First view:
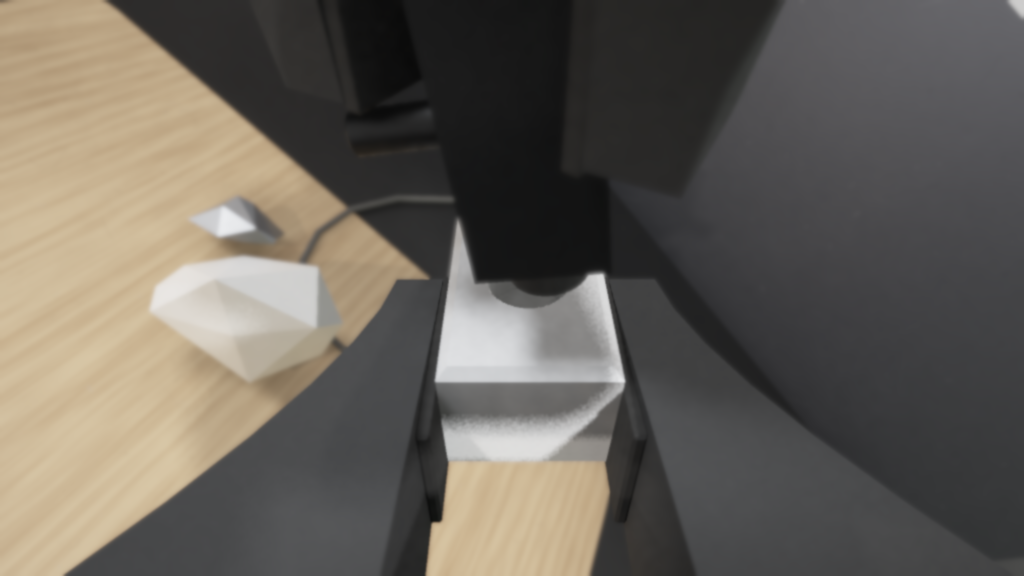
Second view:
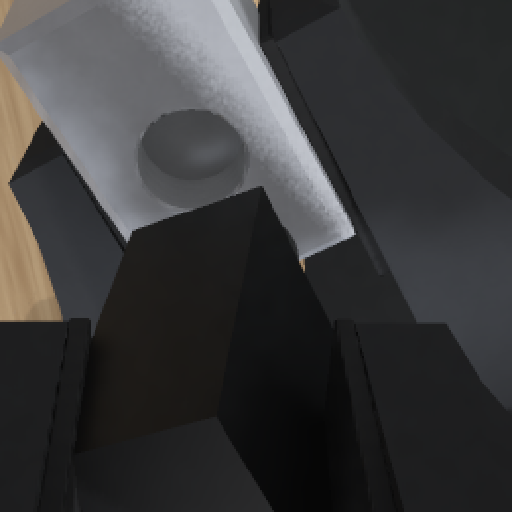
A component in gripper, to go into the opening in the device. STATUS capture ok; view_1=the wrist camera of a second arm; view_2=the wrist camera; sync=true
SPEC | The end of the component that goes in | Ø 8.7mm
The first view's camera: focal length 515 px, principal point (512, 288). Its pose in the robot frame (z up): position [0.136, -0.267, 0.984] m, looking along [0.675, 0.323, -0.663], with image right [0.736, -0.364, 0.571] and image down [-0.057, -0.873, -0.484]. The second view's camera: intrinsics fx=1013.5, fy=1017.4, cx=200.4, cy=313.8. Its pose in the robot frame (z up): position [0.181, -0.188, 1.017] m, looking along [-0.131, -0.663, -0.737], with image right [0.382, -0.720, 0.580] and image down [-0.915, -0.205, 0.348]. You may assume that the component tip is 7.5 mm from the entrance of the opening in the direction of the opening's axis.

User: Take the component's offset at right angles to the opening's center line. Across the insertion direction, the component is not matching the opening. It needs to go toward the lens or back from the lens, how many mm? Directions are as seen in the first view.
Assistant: Back from the lens, 6.9 mm.

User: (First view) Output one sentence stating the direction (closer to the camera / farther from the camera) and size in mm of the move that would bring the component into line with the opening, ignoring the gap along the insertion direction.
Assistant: Move it 6.9 mm farther from the camera.
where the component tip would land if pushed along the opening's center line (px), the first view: (546, 319)
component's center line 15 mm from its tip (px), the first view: (531, 133)
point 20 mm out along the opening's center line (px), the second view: (189, 281)
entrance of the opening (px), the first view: (527, 278)

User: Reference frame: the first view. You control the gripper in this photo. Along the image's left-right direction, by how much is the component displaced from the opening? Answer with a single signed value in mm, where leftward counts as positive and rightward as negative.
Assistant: -2.4 mm

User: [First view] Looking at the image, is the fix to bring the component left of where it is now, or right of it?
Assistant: The fix is to bring it left.
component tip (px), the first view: (549, 269)

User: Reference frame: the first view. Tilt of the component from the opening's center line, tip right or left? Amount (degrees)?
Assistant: right, 9°

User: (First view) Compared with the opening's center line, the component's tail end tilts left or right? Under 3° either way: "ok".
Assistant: left
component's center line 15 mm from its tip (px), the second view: (228, 362)

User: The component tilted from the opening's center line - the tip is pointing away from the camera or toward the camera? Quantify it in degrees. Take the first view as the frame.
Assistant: toward, 2°

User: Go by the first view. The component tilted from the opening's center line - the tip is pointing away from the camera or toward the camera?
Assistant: toward
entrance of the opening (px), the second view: (191, 161)
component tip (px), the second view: (249, 254)
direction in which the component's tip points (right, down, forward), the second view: [0.15, -0.60, 0.79]
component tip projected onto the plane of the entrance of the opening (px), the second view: (246, 212)
